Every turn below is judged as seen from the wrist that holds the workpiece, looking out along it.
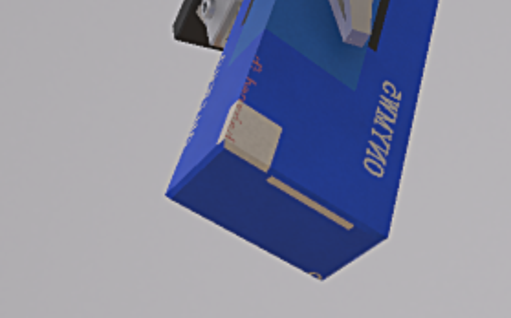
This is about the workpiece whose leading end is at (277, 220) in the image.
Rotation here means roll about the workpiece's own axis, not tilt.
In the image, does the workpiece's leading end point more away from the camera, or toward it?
toward

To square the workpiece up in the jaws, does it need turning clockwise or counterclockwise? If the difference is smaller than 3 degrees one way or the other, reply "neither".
clockwise

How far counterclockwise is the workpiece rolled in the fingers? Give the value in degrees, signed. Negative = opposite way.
+10
